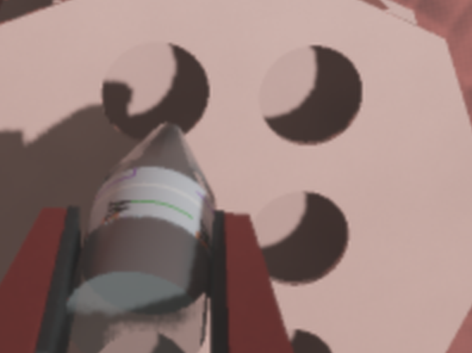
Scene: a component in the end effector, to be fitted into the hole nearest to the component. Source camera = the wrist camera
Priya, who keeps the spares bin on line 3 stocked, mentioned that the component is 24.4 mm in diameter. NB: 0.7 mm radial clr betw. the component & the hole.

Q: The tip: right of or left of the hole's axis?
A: Right
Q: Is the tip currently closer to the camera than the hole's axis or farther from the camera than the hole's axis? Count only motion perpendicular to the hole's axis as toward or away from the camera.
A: Farther
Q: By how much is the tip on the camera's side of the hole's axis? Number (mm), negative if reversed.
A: -6
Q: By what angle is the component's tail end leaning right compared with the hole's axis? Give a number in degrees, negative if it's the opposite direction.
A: -12
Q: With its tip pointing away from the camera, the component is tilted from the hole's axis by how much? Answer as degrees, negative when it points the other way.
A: -12
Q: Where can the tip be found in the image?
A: (169, 133)
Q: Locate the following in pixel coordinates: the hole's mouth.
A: (155, 93)
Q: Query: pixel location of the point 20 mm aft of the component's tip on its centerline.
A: (157, 198)
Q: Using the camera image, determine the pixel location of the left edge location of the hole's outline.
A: (101, 101)
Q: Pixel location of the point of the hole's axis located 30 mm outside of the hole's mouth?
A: (162, 154)
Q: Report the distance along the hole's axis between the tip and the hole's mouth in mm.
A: 10 mm
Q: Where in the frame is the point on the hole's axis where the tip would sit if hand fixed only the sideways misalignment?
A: (158, 112)
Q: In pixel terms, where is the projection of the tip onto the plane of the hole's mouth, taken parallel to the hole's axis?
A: (166, 114)
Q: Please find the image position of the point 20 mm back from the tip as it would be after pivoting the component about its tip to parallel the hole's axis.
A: (175, 179)
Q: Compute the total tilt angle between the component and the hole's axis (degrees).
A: 17
